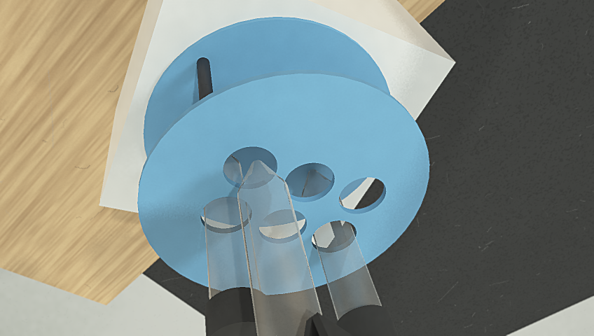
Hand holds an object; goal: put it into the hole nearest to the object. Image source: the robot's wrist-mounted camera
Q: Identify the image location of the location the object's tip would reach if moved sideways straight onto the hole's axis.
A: [251, 172]
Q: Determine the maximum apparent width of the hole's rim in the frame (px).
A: 55 px
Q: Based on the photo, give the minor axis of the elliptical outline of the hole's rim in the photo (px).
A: 42 px
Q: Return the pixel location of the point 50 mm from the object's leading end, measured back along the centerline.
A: [281, 281]
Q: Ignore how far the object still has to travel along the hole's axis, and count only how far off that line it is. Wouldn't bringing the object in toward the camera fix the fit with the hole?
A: No
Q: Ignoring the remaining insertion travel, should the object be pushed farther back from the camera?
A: Yes.
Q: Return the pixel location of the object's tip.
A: [257, 164]
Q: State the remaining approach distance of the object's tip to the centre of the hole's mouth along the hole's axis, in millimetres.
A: 1.9 mm
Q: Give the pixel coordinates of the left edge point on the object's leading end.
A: [251, 165]
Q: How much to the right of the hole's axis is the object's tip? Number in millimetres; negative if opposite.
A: 2.5
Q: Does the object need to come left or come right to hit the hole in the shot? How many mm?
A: Left, 2.5 mm
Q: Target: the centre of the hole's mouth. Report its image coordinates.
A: [250, 168]
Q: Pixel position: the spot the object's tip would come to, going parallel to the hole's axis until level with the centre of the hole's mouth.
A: [256, 161]
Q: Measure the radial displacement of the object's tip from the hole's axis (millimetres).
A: 3.7 mm
